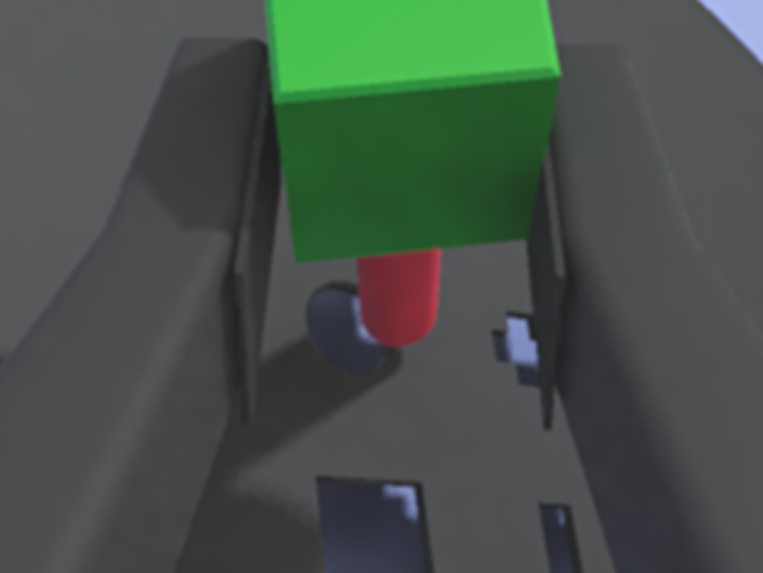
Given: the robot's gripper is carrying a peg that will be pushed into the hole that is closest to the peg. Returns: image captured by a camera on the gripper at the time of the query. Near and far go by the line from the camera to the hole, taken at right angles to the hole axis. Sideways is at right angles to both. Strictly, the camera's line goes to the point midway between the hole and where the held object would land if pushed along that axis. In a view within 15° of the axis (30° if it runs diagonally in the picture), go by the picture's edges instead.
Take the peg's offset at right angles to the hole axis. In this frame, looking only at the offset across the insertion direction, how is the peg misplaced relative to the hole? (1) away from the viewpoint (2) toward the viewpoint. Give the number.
1

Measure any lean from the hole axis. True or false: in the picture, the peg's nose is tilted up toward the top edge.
False

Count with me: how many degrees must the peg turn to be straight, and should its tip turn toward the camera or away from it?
26.7 degrees, toward the camera.
